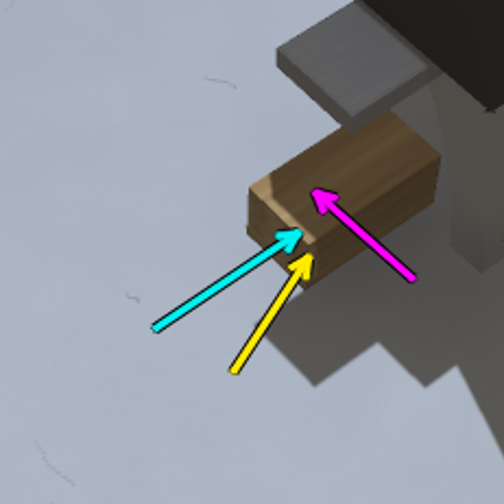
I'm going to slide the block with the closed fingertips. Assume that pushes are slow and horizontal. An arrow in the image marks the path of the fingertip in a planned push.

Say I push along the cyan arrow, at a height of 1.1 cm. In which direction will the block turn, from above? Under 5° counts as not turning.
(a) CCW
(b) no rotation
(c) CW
b
